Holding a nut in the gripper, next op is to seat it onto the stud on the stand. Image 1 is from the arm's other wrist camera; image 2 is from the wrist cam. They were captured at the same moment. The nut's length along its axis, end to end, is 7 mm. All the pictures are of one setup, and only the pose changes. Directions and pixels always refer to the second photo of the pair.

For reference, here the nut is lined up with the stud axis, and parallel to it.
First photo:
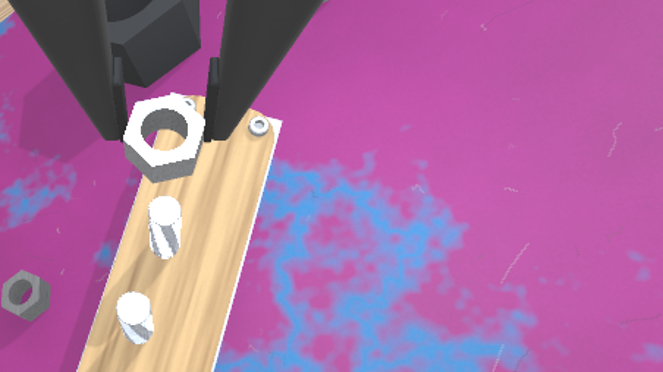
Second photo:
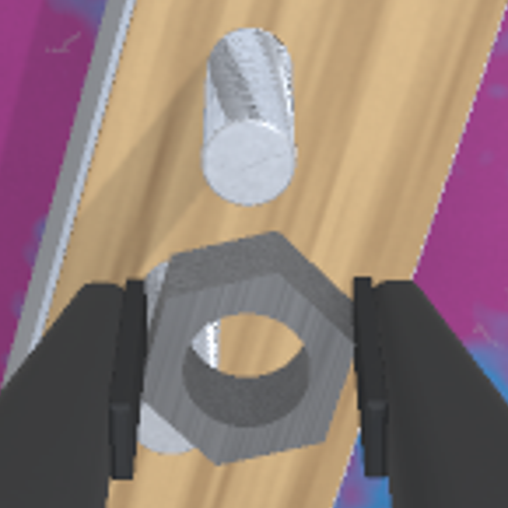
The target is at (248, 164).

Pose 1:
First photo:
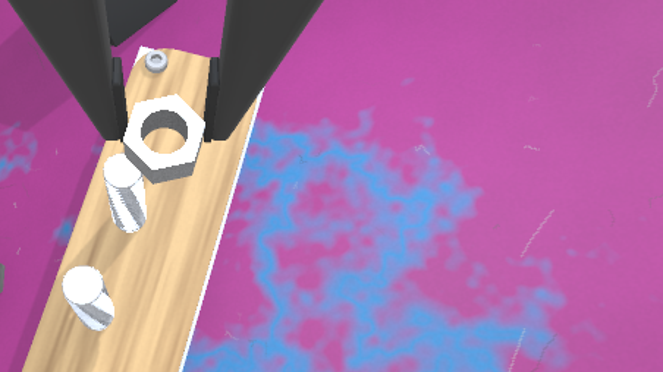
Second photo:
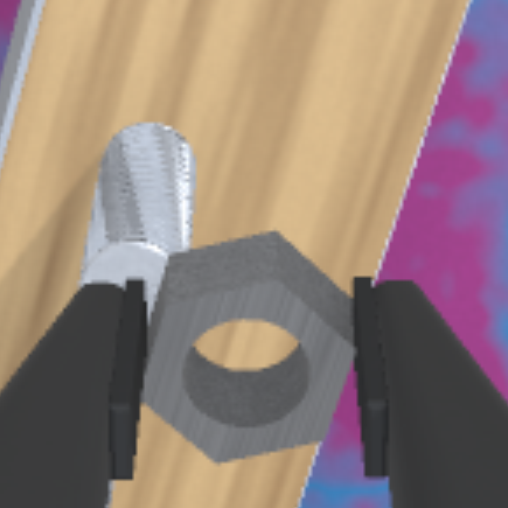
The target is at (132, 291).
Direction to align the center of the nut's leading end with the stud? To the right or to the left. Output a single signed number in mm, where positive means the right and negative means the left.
-8.1
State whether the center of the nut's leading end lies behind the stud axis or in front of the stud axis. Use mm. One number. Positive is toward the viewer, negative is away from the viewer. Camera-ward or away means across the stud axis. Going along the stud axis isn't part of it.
1.7
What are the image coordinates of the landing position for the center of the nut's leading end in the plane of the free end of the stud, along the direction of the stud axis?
(246, 277)

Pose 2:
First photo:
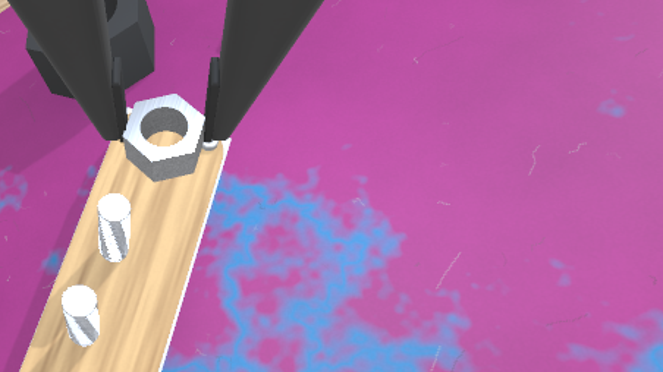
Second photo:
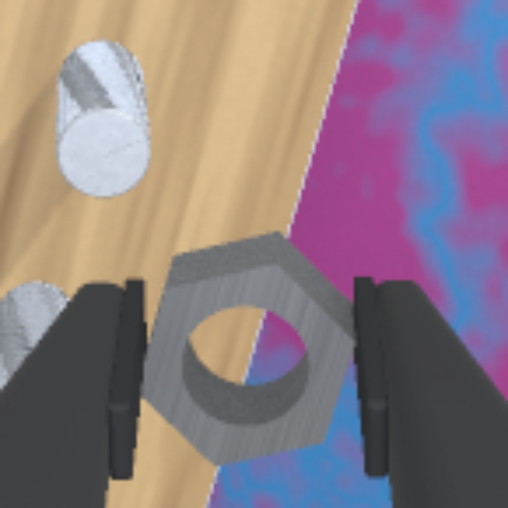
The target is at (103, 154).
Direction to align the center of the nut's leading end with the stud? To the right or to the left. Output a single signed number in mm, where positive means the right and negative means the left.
-9.1
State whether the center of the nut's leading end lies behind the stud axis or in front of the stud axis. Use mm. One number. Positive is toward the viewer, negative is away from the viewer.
-4.7
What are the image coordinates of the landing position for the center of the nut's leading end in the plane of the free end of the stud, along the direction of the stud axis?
(220, 193)

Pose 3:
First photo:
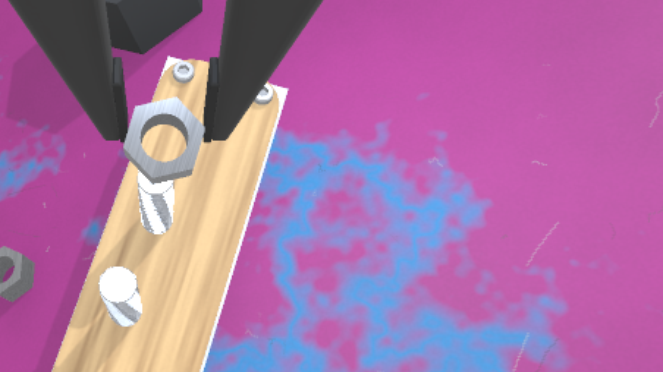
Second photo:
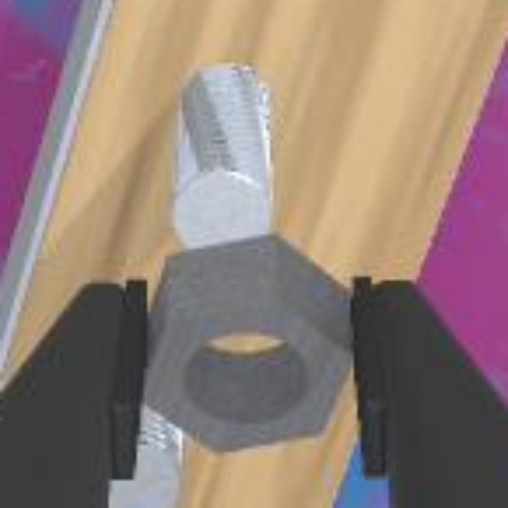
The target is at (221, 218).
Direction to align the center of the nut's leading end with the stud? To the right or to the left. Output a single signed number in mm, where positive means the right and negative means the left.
-1.8
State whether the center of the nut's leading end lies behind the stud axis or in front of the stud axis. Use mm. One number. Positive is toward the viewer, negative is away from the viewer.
-0.4
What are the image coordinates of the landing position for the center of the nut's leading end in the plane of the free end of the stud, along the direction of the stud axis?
(245, 223)

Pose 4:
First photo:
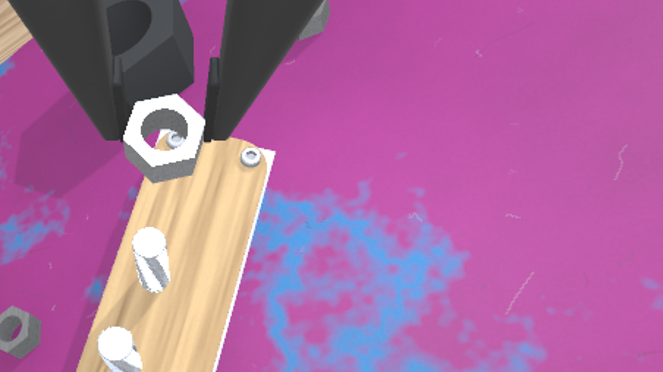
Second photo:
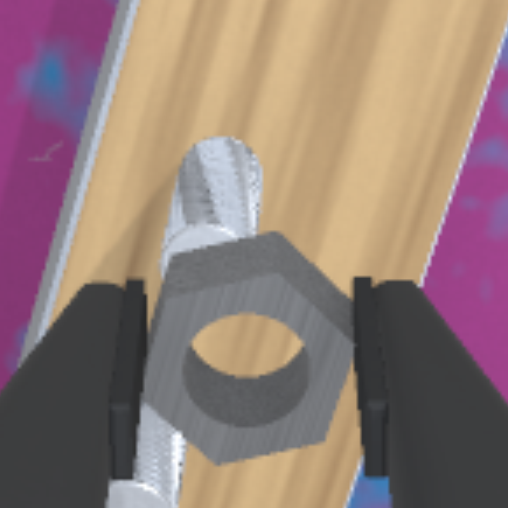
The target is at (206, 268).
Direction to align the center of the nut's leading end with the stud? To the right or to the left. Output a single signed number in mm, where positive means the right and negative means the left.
-3.5
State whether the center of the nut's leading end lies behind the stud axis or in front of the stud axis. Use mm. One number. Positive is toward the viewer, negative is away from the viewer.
7.3
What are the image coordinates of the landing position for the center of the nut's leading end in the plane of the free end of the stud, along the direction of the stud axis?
(259, 191)
